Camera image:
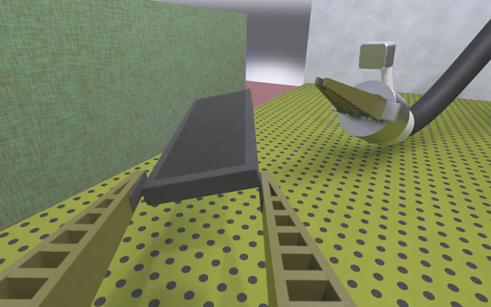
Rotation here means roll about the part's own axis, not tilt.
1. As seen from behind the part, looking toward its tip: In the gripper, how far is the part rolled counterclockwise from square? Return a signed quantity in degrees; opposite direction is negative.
12
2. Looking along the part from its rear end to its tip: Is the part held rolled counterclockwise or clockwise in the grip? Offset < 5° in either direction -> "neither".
Counterclockwise
